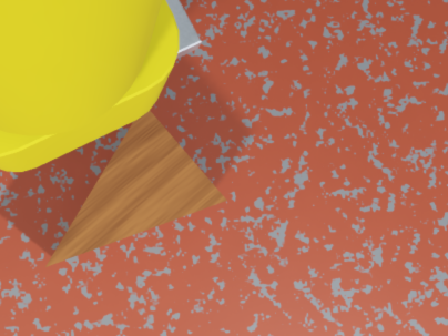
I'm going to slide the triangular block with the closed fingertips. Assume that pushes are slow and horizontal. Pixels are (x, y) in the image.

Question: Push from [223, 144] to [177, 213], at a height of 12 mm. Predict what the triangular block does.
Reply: It slides, and turns clockwise by about 35° (seen from above).
